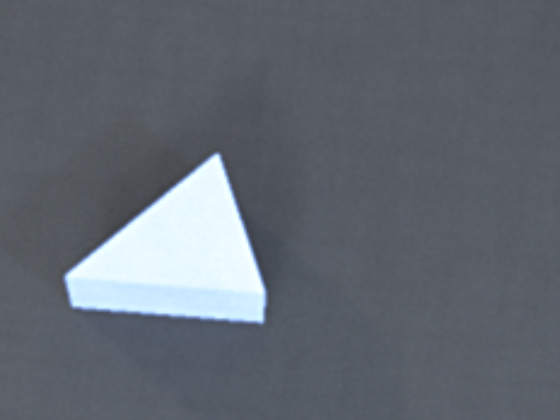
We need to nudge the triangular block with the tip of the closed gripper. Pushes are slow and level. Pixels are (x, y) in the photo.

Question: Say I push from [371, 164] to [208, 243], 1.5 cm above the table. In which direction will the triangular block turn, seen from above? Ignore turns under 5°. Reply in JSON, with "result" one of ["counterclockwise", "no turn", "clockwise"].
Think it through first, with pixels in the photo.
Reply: In the photo, it goes mostly left.
The center of mass is at [183, 256].
The push's line passes through the center of mass.
Pushing left, through the center of mass, slides it with almost no turn.
Answer: {"result": "no turn"}
